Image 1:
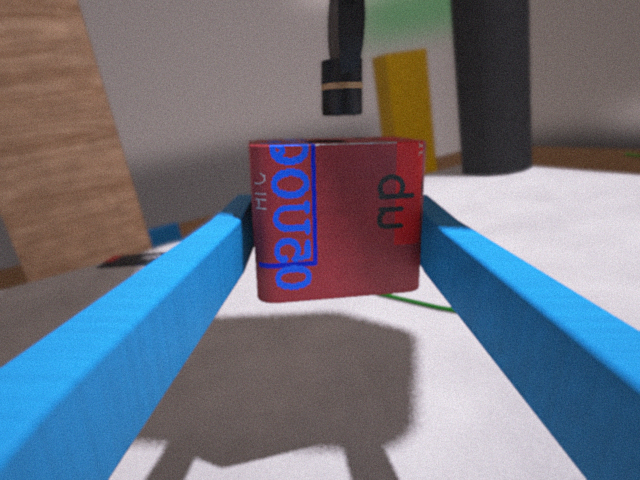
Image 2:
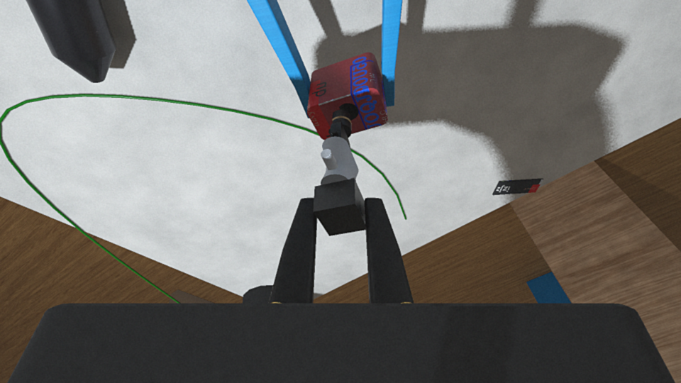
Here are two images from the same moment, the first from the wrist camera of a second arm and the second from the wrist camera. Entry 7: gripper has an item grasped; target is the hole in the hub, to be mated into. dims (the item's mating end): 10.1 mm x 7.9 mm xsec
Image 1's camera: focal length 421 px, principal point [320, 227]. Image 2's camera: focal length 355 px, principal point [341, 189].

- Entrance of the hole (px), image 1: [330, 141]
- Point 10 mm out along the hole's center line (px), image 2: [348, 124]
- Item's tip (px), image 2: [340, 117]
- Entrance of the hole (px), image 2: [348, 112]
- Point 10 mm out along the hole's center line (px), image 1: [329, 93]
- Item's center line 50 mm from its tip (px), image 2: [341, 199]
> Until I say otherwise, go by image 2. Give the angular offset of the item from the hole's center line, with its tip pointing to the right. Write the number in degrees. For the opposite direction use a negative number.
-0.7
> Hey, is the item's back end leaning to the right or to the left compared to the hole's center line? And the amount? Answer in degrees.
Right, 0.7 degrees
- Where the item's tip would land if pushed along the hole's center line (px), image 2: [340, 110]
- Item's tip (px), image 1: [345, 115]
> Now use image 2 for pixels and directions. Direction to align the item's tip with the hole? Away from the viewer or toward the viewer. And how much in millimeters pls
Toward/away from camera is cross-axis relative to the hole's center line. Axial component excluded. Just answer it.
Away, 0.9 mm
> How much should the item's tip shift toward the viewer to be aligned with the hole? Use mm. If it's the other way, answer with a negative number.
-0.9
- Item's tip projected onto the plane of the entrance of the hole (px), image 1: [345, 141]
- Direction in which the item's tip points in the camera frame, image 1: [0.02, 0.97, 0.22]
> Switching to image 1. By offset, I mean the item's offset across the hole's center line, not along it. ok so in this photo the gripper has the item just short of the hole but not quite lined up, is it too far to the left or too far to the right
too far to the right
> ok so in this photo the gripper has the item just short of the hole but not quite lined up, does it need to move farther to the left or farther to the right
farther to the left
